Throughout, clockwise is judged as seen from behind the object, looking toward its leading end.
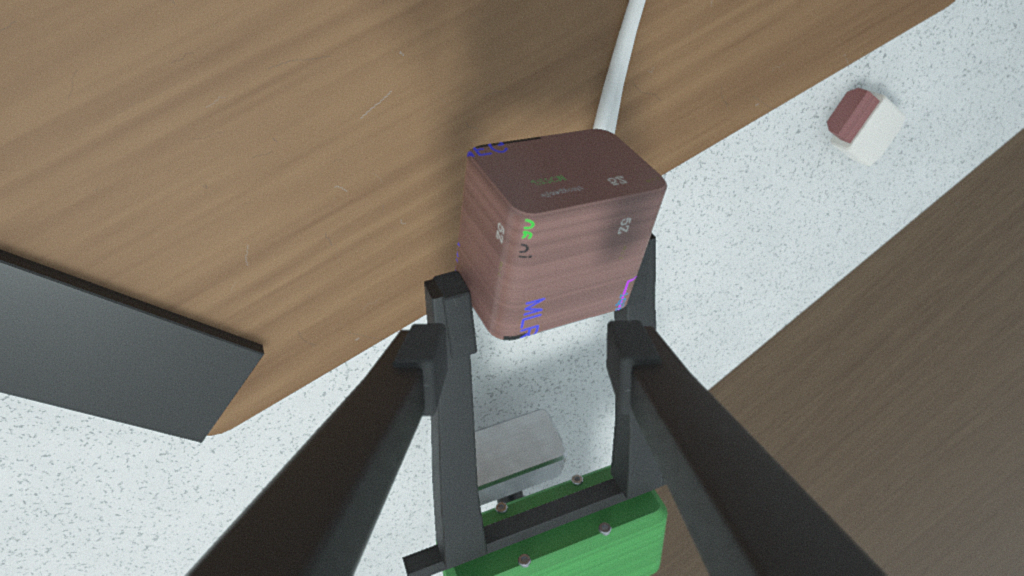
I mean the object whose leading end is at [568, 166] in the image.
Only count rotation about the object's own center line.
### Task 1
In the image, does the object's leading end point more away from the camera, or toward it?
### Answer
Toward
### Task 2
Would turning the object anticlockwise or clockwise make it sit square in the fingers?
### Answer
Anticlockwise
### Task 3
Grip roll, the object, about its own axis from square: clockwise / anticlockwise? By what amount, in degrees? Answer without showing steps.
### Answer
Clockwise, 6 degrees
